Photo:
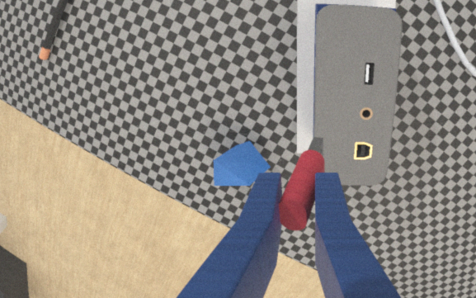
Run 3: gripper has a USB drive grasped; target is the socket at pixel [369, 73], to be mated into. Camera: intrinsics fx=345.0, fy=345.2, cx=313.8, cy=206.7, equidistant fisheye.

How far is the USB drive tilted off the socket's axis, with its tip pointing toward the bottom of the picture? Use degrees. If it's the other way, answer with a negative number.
-9
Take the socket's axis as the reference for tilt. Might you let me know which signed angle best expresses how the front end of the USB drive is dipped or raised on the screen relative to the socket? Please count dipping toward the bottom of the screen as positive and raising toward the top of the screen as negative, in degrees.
-9°
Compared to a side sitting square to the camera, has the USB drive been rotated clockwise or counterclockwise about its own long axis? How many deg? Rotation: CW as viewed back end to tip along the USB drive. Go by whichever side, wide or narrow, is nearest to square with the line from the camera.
counterclockwise, 19°
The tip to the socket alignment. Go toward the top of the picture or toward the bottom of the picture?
up
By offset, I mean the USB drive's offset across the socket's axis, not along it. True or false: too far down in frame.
True
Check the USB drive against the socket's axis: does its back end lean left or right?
left
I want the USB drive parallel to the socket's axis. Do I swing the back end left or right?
right
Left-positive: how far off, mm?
27.8 mm
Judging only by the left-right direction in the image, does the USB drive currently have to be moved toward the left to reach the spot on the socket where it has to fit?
No
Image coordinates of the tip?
[318, 148]
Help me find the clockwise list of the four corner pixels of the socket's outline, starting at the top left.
[365, 62], [374, 62], [372, 85], [363, 84]
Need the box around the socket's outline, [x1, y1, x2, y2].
[363, 62, 374, 85]
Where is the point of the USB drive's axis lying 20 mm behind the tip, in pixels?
[308, 175]
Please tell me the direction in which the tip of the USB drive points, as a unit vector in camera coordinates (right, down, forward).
[0.22, -0.66, 0.72]
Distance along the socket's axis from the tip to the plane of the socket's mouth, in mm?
Hard to tell from nearly end-on: roughly 34 to 55 mm. A look from the side would settle it.
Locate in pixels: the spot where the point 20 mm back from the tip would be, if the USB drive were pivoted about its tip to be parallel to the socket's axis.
[319, 168]
